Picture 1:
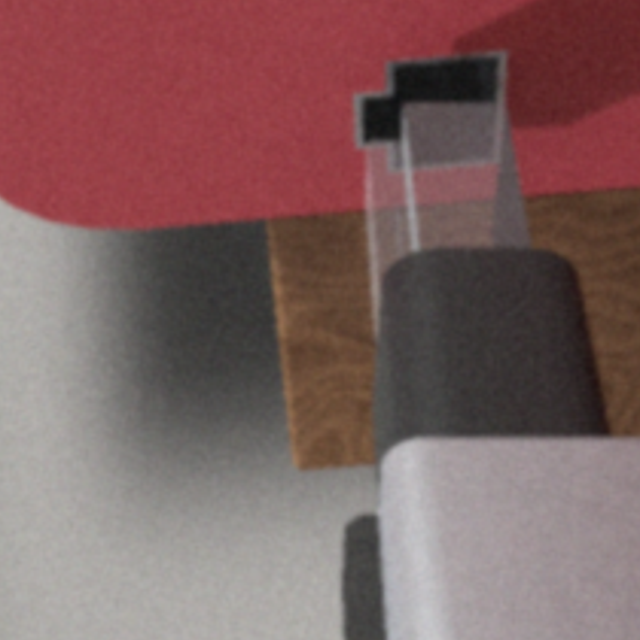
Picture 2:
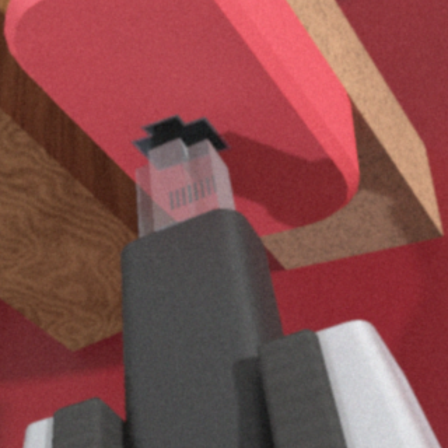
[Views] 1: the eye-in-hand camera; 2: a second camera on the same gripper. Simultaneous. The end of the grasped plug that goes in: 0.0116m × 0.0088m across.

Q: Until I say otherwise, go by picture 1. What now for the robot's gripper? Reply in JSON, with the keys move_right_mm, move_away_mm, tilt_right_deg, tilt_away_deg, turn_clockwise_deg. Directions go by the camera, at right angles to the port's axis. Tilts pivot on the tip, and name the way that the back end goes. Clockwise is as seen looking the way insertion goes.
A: {"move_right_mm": 0.3, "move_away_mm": 0.7, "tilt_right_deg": 1, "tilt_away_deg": 12, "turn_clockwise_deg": -4}
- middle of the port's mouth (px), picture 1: [444, 114]
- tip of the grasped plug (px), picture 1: [448, 165]
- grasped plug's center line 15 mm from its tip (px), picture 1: [471, 341]
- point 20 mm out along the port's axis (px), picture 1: [487, 378]
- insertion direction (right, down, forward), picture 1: [-0.06, -0.73, 0.68]
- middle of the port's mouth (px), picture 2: [180, 144]
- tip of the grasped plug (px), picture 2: [181, 167]
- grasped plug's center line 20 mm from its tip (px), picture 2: [195, 280]
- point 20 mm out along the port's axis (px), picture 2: [171, 262]
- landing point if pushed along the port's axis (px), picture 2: [183, 142]
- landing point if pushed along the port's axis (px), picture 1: [439, 108]

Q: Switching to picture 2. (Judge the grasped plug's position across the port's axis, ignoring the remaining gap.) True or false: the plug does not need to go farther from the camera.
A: False
